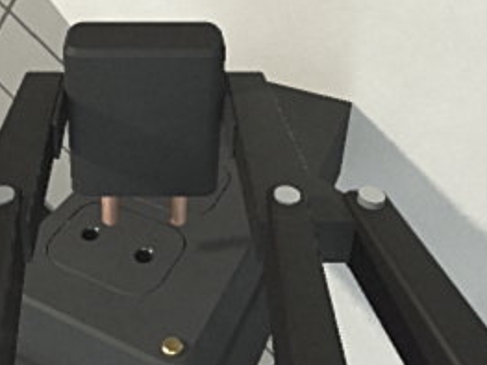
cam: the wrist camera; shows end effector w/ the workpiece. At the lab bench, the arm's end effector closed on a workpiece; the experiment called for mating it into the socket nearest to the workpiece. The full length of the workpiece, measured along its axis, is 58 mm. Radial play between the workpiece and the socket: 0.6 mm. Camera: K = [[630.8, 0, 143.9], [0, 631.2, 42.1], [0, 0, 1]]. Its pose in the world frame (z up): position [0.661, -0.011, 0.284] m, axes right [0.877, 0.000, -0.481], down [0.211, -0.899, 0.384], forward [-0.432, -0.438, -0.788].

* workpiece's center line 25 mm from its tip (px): [144, 147]
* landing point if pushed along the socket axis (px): [144, 262]
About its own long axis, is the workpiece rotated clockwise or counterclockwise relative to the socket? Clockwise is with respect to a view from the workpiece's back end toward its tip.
counterclockwise
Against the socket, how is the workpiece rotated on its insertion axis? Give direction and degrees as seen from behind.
Anticlockwise 28.7°
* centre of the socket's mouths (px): [116, 244]
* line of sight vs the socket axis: 46.3°
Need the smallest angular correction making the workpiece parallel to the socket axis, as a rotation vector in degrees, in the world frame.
[0, 0, 0]
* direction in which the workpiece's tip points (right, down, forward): [0.00, 0.90, 0.44]
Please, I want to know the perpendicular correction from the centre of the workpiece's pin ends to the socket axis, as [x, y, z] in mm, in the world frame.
[-10.8, 0.0, -2.2]
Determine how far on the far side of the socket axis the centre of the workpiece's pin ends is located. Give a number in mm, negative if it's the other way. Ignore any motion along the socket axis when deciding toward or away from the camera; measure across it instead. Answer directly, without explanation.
-7.4
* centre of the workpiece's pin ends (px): [144, 221]
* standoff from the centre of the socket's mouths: 15.5 mm
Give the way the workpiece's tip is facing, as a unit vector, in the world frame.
[0.00, -1.00, 0.00]
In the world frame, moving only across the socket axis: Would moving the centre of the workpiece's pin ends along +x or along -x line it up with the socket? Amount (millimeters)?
10.8 mm -x
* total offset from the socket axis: 11.1 mm
